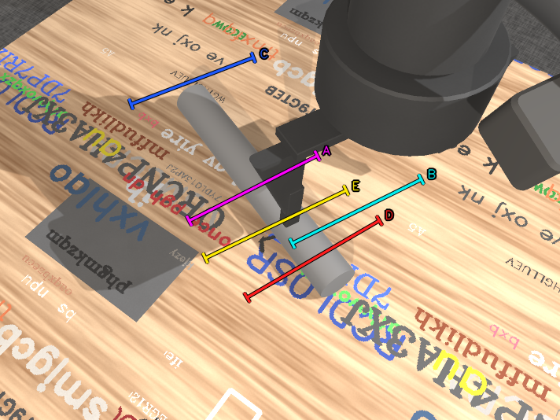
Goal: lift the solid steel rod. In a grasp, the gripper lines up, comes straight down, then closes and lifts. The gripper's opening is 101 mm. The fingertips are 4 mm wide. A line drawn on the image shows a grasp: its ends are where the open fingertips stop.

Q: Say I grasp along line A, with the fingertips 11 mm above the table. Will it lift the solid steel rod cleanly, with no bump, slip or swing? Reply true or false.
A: true
